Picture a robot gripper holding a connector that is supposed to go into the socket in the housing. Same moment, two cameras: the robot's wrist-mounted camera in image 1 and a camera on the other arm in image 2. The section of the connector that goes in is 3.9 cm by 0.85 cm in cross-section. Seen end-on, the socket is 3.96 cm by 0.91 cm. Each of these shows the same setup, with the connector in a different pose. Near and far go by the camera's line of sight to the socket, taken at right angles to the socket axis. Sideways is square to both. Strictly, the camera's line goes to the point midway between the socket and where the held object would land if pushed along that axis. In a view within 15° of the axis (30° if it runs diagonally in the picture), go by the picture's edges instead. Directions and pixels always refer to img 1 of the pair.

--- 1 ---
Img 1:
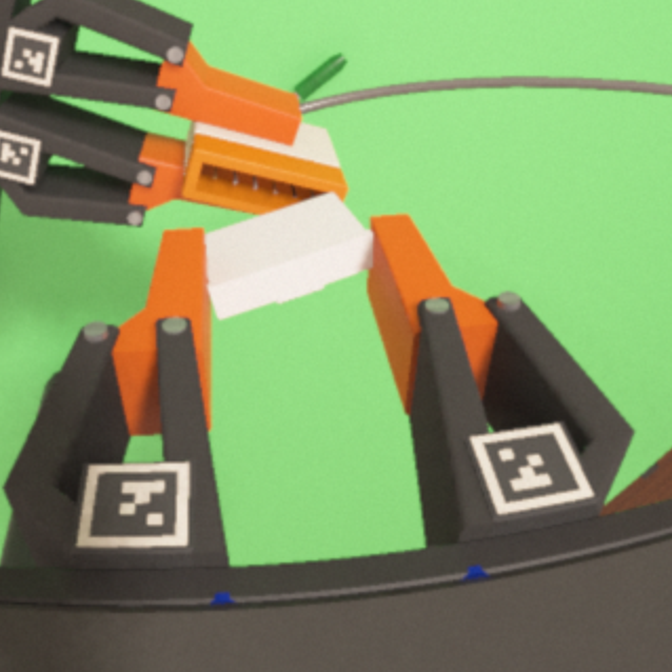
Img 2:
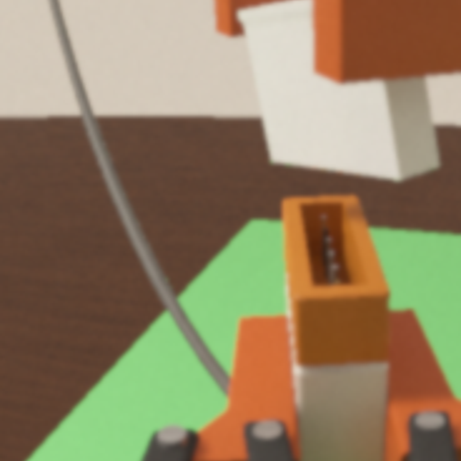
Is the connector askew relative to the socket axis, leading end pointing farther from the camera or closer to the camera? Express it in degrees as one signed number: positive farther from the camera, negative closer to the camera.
6
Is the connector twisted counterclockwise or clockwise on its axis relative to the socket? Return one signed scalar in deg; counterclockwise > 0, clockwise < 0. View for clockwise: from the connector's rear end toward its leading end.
31
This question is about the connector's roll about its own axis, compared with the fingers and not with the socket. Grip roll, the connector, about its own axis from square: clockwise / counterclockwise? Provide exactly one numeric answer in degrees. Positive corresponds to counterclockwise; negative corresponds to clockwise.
12
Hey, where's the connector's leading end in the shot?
[269, 227]
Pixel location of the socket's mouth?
[265, 192]
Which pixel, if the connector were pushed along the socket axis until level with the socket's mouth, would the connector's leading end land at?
[265, 203]
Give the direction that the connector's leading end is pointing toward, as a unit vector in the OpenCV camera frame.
[-0.16, -0.36, 0.92]

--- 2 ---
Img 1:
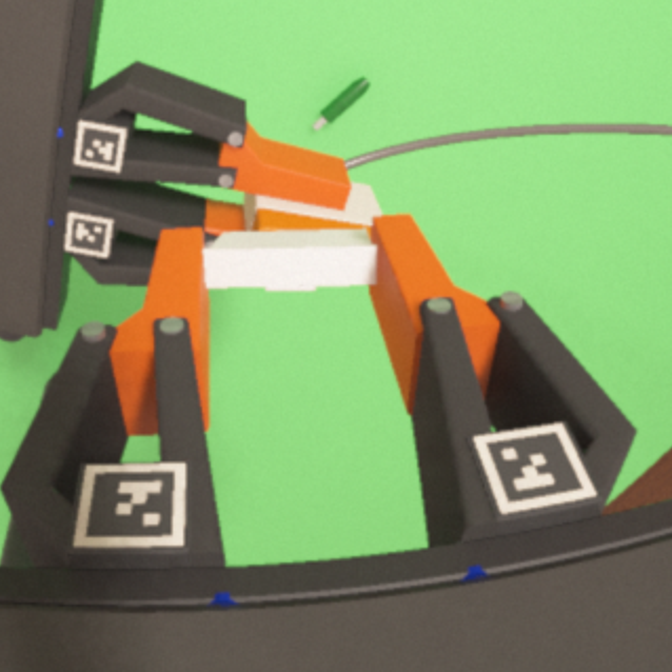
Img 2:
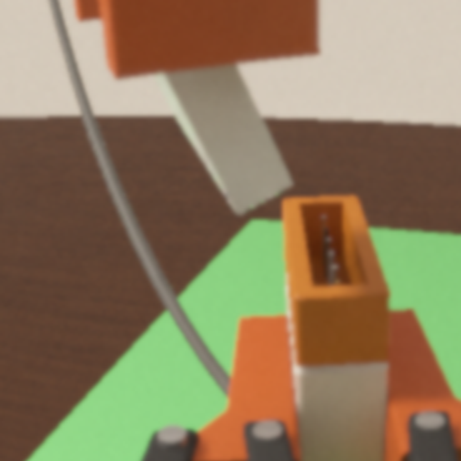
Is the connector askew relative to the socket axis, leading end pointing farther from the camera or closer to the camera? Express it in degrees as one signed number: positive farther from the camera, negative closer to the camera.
24
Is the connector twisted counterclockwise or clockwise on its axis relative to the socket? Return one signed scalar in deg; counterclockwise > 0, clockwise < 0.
15
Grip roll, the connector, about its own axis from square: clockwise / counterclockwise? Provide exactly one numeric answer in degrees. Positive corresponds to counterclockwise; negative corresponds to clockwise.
-1
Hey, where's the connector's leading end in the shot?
[295, 245]
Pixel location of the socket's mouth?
[324, 258]
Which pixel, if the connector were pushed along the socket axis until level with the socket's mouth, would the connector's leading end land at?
[286, 204]
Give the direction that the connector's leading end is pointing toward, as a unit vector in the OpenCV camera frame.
[0.13, -0.12, 0.98]

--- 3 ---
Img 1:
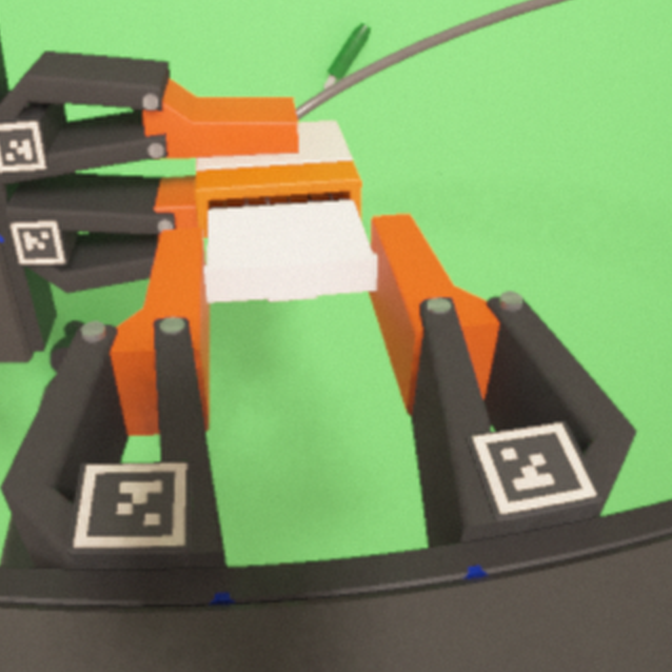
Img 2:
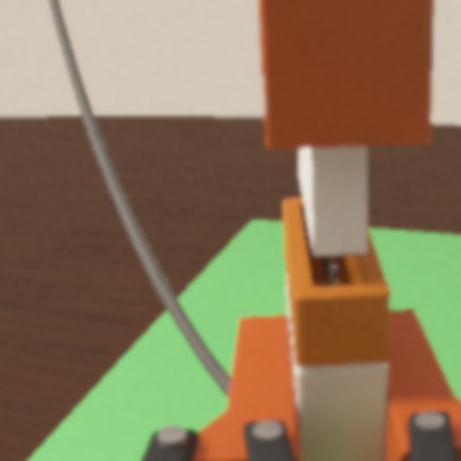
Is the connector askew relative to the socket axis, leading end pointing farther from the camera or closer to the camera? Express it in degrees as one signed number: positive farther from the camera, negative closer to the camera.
0
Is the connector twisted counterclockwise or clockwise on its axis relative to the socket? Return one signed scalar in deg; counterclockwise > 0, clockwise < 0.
0
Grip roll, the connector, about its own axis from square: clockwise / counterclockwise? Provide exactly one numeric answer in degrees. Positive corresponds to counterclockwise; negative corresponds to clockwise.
0
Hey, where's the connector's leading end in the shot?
[281, 218]
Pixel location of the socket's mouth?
[279, 209]
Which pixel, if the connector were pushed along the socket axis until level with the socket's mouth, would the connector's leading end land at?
[279, 209]
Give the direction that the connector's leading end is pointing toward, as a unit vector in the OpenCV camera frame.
[-0.02, -0.48, 0.88]

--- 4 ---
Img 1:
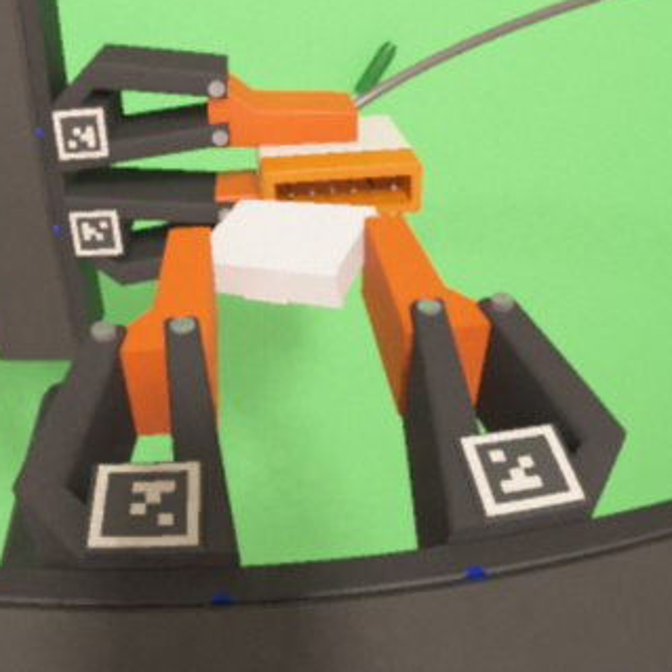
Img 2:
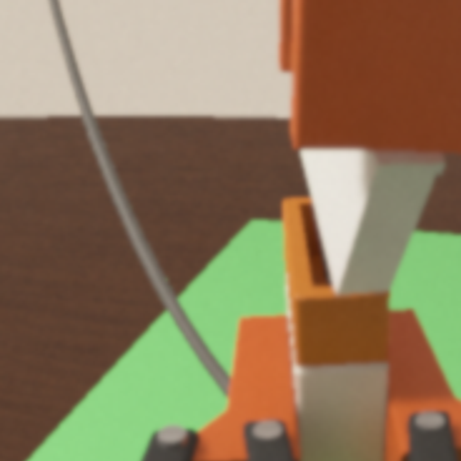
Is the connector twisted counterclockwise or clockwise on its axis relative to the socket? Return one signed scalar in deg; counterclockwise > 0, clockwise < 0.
9
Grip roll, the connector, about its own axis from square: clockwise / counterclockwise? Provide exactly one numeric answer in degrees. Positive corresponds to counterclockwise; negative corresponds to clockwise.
11
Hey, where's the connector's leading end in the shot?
[308, 216]
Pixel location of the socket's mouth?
[344, 193]
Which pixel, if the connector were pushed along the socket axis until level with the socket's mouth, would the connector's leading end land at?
[303, 196]
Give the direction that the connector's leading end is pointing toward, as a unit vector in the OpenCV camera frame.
[0.47, -0.52, 0.71]
